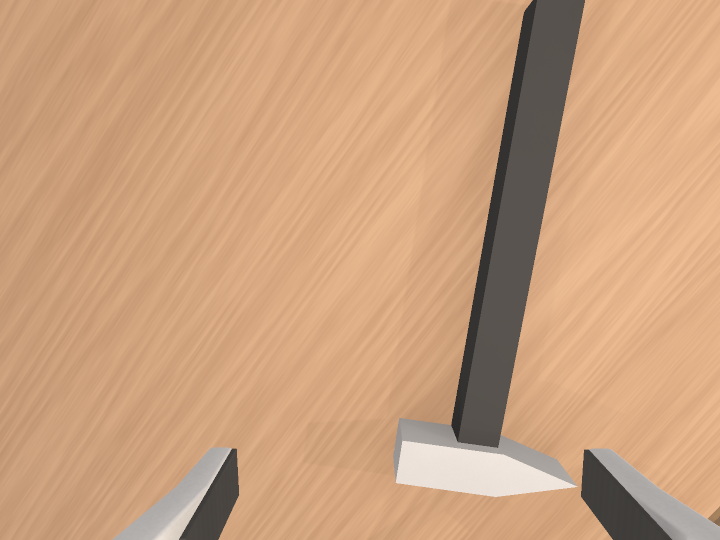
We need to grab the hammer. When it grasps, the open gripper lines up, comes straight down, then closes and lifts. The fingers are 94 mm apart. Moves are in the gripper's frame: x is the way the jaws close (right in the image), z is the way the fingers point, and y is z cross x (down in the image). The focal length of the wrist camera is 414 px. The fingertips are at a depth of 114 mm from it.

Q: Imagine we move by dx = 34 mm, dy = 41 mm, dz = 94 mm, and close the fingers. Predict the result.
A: It's held firmly, and lifts cleanly.

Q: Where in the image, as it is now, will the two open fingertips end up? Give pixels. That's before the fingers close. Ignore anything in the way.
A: (365, 432) and (550, 432)
